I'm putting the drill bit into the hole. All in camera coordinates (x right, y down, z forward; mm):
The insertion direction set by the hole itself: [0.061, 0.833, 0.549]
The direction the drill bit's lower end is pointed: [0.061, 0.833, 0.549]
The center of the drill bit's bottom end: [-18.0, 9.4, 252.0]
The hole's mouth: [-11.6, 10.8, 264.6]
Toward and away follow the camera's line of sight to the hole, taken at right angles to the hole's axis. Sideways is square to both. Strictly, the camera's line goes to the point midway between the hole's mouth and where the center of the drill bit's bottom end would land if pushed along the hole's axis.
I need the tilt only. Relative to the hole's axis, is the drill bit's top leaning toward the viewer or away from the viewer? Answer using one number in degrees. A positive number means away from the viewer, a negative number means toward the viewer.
0
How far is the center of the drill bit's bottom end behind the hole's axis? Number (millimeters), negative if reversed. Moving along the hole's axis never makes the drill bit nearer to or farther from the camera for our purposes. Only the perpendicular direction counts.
-9.0
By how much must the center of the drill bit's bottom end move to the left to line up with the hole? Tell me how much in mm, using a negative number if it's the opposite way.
-6.9
